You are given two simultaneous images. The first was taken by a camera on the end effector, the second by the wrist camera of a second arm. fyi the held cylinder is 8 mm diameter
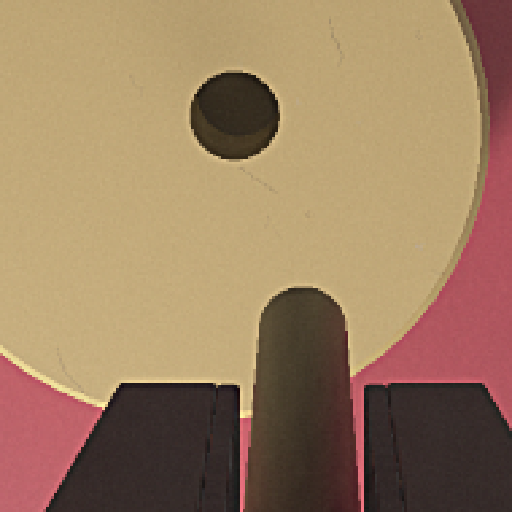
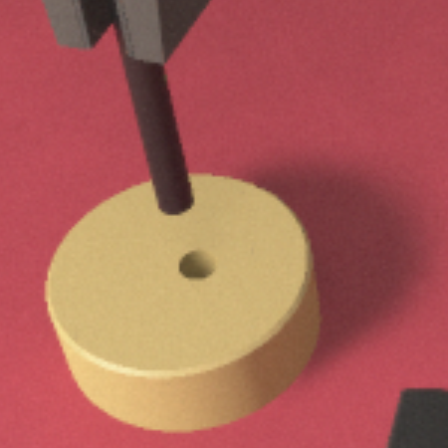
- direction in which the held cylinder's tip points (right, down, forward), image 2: [0.04, 0.70, 0.71]
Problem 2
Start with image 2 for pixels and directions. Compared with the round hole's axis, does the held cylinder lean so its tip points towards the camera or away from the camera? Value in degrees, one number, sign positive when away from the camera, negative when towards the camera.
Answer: 0
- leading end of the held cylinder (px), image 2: (176, 202)
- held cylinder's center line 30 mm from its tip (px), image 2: (151, 97)
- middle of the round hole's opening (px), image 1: (234, 115)
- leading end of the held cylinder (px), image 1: (302, 329)
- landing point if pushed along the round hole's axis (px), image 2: (202, 311)
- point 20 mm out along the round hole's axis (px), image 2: (184, 206)
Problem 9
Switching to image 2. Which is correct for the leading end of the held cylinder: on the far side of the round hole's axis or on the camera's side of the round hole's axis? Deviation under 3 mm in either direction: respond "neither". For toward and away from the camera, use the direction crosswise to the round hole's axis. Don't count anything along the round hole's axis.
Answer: camera's side
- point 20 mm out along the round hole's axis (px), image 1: (227, 149)
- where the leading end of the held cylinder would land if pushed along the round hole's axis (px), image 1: (302, 235)
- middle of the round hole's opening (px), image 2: (198, 264)
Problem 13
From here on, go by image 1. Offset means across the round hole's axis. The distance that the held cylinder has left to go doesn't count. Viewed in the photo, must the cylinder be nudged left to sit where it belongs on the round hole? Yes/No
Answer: Yes
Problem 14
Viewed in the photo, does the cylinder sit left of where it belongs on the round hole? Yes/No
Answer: No
